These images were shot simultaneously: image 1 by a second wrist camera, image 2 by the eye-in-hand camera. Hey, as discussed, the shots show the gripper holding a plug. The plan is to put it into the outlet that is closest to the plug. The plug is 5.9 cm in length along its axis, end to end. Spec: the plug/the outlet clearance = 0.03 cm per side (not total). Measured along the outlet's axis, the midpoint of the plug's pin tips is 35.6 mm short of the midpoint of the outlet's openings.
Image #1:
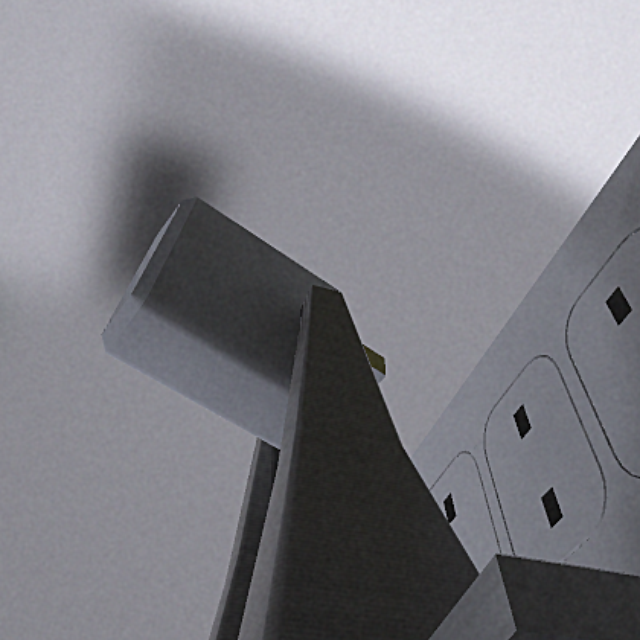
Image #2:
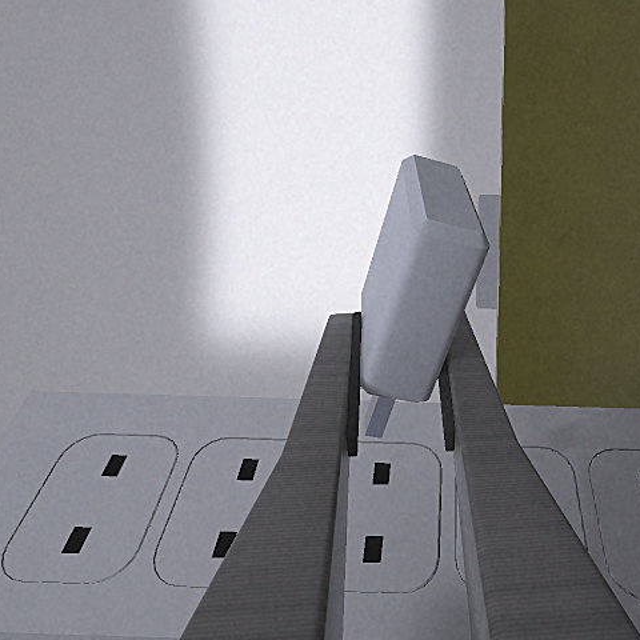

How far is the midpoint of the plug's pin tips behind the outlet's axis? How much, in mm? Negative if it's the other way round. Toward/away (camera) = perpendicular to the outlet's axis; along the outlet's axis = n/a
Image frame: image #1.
6.8
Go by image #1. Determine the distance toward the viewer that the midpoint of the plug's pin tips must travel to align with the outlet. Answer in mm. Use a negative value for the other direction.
6.8
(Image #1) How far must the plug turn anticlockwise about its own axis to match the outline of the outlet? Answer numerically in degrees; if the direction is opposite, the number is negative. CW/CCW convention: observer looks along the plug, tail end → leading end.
-6
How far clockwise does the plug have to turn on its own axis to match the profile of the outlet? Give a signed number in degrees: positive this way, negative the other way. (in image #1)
6
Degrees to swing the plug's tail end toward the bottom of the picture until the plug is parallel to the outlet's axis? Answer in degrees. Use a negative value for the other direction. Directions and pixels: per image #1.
20
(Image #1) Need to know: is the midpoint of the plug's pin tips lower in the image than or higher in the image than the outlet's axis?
higher
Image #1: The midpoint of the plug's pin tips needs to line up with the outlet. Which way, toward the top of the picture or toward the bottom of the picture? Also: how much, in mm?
down, 7.2 mm
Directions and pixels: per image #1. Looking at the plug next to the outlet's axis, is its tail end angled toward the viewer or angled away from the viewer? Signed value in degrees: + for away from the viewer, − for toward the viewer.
-6
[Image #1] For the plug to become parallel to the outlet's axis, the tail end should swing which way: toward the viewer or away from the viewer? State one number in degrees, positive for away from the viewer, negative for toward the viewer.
6
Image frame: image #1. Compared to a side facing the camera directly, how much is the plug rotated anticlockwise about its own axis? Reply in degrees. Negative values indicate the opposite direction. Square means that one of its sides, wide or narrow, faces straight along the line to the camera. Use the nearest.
-34
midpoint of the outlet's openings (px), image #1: [536, 462]
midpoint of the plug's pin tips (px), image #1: [382, 405]
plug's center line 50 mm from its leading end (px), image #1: [184, 284]
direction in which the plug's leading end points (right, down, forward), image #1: [0.79, 0.53, 0.30]
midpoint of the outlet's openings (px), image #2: [377, 509]
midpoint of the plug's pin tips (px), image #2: [372, 397]
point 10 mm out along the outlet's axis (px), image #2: [375, 489]
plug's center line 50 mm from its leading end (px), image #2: [432, 224]
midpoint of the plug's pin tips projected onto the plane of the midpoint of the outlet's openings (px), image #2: [378, 476]
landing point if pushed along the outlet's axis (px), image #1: [521, 427]
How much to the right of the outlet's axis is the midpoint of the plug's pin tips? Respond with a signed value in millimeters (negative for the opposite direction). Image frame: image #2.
1.1
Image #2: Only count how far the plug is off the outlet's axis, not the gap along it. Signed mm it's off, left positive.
-1.1 mm
